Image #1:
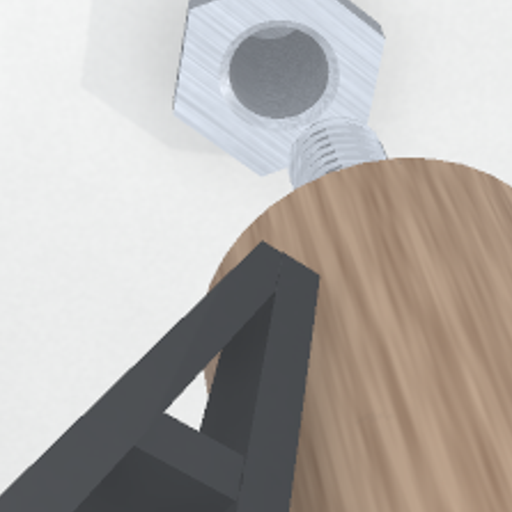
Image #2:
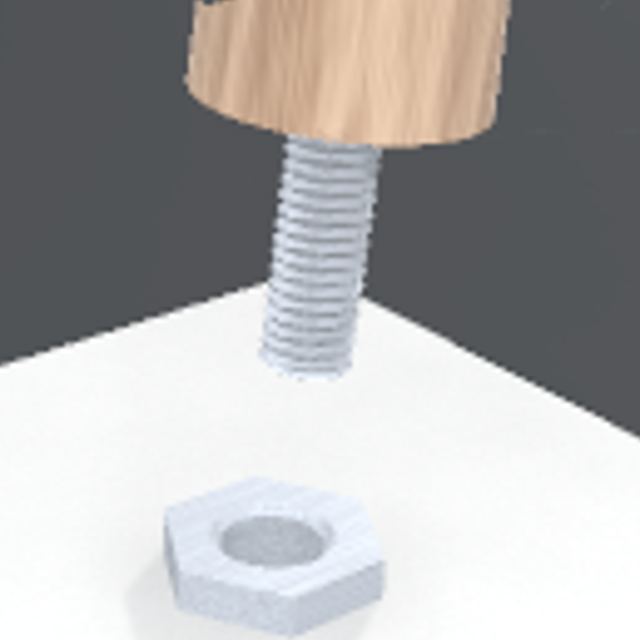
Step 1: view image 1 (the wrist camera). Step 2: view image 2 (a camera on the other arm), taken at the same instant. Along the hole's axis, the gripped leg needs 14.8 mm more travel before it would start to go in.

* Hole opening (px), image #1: [279, 76]
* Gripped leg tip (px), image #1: [335, 158]
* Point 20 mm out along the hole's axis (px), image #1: [292, 169]
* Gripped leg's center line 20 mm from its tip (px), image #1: [381, 295]
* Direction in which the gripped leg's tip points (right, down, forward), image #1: [-0.25, -0.42, 0.87]
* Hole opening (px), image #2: [272, 534]
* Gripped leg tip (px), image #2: [305, 362]
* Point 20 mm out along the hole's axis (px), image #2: [282, 323]
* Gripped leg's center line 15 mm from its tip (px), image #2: [327, 193]
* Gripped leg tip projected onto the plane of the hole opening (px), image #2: [297, 514]
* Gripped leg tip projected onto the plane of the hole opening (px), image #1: [321, 91]

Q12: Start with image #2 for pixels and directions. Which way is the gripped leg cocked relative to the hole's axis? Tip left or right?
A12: Left

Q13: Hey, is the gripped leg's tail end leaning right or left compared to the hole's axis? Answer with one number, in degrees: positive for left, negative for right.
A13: -4

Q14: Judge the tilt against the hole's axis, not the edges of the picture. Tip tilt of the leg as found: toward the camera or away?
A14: As found, the tip is tilted 3° toward the camera.

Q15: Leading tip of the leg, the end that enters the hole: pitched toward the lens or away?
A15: Toward the lens

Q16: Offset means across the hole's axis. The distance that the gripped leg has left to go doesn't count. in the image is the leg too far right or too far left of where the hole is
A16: too far right

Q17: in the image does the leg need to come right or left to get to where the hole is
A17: left

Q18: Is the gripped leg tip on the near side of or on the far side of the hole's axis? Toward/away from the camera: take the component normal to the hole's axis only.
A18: Far side

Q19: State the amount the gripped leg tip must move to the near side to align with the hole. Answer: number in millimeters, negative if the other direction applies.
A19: 3.5
